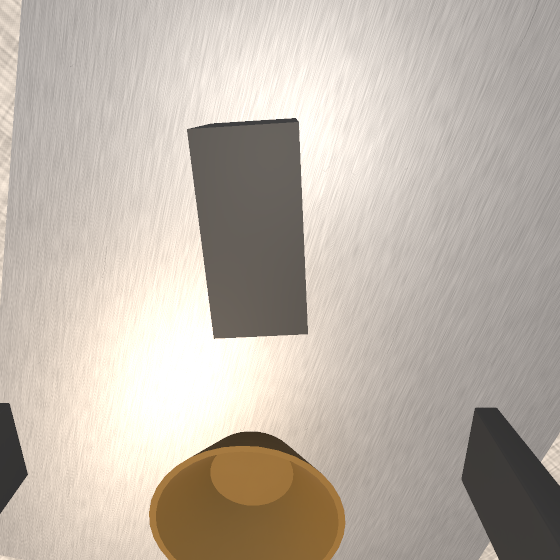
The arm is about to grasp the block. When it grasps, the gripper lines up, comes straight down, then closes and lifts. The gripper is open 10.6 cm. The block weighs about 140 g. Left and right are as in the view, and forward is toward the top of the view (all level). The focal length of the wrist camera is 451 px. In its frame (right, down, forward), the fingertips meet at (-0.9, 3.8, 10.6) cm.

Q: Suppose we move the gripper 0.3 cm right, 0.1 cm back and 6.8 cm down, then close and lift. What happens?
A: The fingers miss it, and close on air.
